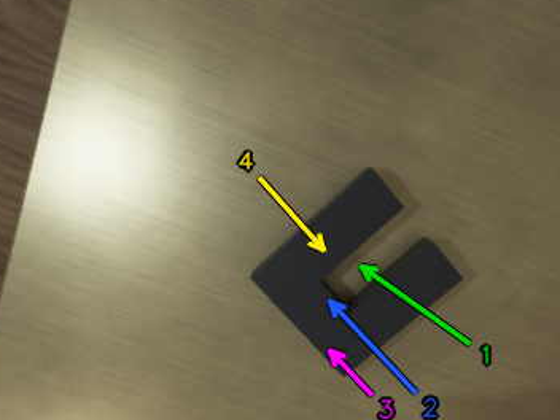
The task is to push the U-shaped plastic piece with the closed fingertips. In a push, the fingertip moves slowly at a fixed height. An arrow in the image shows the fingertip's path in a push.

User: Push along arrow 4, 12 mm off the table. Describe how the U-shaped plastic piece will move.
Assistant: It slides along with almost no turn.
